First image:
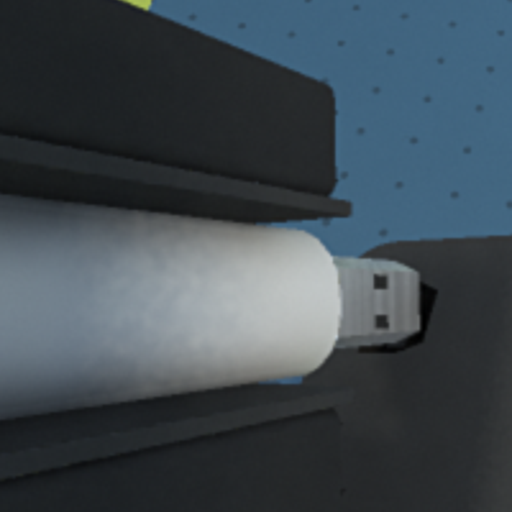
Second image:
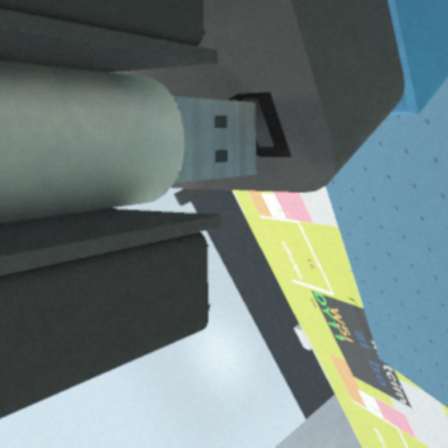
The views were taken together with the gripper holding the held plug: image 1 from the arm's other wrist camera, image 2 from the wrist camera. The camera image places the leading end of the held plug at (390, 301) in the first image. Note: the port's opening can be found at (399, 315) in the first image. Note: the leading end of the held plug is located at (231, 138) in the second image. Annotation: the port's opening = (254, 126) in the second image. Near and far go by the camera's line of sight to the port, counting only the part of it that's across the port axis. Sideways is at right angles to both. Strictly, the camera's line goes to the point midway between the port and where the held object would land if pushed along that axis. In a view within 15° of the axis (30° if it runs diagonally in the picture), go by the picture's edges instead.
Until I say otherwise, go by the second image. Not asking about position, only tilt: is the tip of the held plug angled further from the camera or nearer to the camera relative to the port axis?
Further
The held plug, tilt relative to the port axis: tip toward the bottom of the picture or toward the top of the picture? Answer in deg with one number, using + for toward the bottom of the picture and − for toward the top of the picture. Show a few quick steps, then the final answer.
Tip at (231, 138)
20 mm back along its center line: (62, 141)
If it were straight, that would be at (88, 248)
The difference has a component of 100.4 px toward the top of the picture
At about 12.45 px/mm, that's 100.4 / 12.45 = 8.1 mm
Its rear end leans asin(8.1 / 20) = 24° that way, so its tip points toward the bottom of the picture
Answer: 24
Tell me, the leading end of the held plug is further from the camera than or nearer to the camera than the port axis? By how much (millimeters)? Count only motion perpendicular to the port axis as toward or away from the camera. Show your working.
The second image: tip at (231, 138), port at (254, 126)
The first image: tip at (390, 301), port at (399, 315)
Let g be the gap along the axis, d the offset away from the second image's camera, and s the offset downward in the second image
s ≈ -0.5 mm
In the second image it looks 2.9 mm out along the axis: 0.72 g + 0.7 d = 2.9
In the first image it looks 1.6 mm out along the axis: 0.7 g - 0.39 d + 0.6 s = 1.6
Solving: g = 3.2 mm, d = 0.9 mm
Answer: Further, 0.9 mm
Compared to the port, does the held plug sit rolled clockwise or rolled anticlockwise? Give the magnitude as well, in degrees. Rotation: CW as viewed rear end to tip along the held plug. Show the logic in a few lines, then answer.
Across its tip, its midline runs from (230, 103) to (231, 173)
Matched to the port, that would run from (230, 103) to (231, 173)
So it's rolled about 0°
Answer: 0°
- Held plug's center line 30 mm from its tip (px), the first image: (38, 306)
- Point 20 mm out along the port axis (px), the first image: (253, 204)
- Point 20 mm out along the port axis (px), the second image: (125, 226)
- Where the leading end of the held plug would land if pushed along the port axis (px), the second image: (247, 126)
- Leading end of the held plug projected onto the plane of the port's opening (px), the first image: (408, 315)
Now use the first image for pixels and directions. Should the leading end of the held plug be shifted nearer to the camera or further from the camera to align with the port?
Further
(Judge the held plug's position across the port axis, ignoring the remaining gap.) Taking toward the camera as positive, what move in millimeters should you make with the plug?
-0.9 mm
